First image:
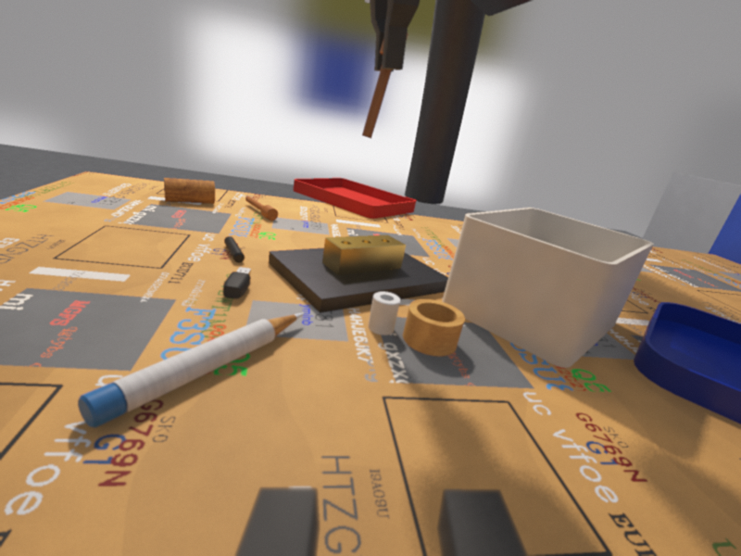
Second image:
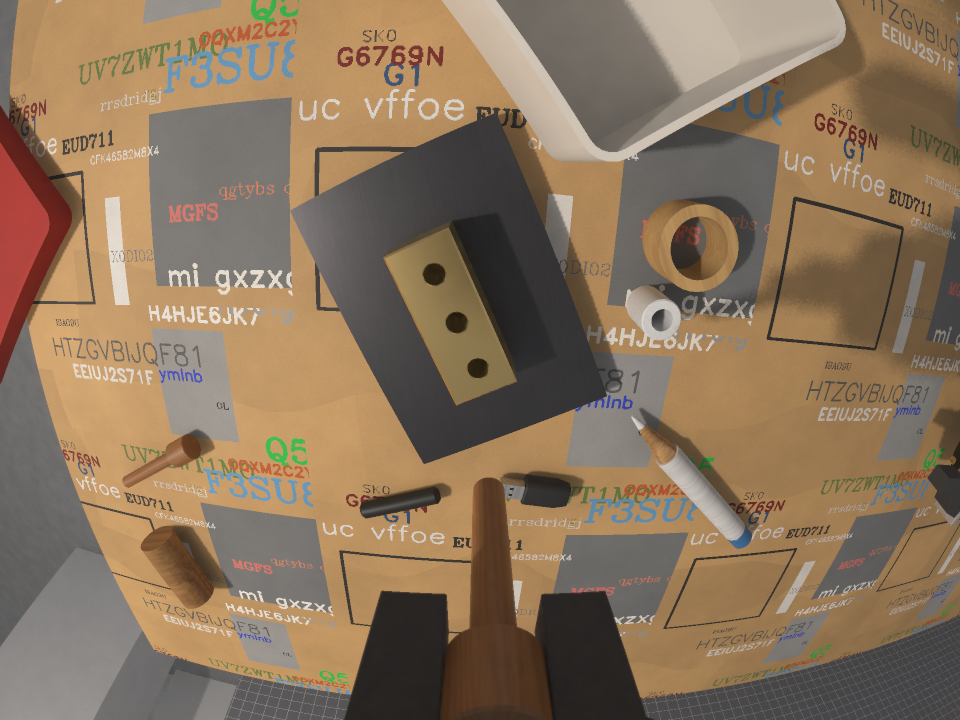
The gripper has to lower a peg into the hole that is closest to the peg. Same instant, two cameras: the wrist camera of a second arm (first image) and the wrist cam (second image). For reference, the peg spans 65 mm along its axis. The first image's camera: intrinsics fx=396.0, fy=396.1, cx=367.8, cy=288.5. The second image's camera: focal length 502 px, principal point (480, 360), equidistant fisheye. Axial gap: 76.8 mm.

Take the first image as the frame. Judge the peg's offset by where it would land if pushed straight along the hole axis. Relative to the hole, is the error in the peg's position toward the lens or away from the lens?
Toward the lens
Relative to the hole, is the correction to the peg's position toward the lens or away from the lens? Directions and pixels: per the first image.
Away from the lens
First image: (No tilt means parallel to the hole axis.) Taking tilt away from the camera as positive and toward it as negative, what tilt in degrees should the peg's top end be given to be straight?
-2°
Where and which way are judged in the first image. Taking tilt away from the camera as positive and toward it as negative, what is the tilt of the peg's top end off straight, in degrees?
+2°
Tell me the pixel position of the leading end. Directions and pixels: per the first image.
(366, 137)
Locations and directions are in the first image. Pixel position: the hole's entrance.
(346, 242)
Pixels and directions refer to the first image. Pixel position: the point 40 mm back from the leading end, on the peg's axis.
(385, 73)
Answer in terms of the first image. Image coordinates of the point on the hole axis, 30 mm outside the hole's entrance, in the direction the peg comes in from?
(352, 203)
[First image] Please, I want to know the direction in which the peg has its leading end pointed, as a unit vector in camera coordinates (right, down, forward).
[-0.30, 0.88, 0.36]
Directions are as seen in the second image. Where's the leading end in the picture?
(488, 491)
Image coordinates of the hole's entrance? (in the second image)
(478, 368)
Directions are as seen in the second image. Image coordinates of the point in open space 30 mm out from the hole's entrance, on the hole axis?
(477, 406)
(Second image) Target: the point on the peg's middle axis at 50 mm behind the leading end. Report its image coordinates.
(494, 653)
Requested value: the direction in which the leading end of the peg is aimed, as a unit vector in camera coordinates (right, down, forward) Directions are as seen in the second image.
[0.00, -0.24, 0.97]
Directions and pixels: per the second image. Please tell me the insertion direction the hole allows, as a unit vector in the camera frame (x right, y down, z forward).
[0.00, -0.38, 0.93]
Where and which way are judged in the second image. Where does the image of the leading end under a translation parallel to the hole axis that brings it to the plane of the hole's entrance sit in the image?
(485, 362)
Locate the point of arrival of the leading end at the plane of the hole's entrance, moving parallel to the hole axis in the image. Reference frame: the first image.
(350, 243)
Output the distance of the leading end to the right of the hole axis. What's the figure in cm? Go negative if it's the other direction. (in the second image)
0.3
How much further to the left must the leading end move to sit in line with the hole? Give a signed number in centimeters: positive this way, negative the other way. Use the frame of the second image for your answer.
0.3
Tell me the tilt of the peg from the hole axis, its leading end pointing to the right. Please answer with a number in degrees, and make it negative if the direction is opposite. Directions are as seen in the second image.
0
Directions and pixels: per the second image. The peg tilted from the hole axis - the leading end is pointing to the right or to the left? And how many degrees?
0 degrees
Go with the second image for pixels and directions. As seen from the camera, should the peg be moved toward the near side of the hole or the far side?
far
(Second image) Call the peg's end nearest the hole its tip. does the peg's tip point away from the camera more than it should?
yes
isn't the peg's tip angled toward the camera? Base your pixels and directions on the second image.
no
